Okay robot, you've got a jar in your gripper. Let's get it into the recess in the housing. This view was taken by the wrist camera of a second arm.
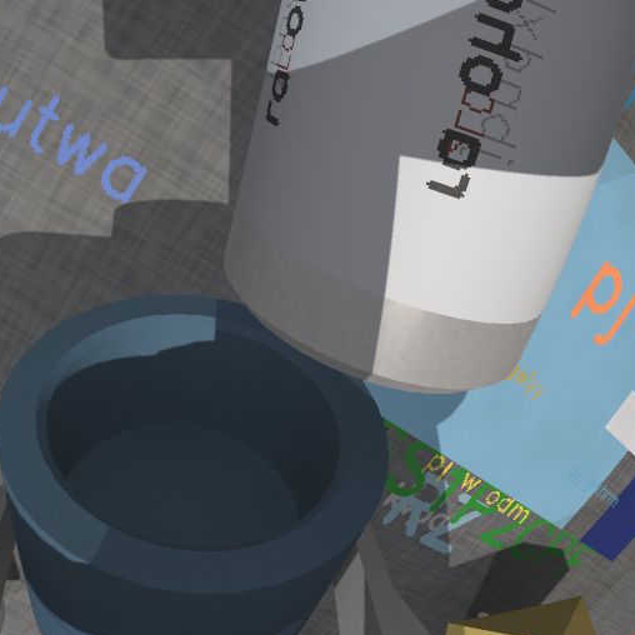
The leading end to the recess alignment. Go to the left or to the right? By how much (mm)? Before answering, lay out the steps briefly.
Leading end at (370, 311), recess at (197, 412)
Gap along the axis ≈ 20.7 mm
Pushed straight in, it lands at (323, 438)
Its miss has a component of 129.1 px to the right
Scale that way ≈ 7.75 px/mm
Offset = 129.1 / 7.75 = 16.7 mm
Answer: 16.7 mm left
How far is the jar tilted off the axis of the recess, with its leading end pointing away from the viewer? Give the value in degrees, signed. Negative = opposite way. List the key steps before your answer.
If it were straight, the jar would be seen about 57° from end-on
It's seen about 67° from end-on
Its tail end leans 67 - 57 = 10° away from the viewer, so its leading end points toward the viewer
Answer: -10
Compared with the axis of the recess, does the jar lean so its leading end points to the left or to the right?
Left
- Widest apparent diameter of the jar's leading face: 269 px
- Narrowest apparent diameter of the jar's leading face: 111 px
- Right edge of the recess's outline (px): (342, 451)
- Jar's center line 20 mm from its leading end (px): (429, 133)
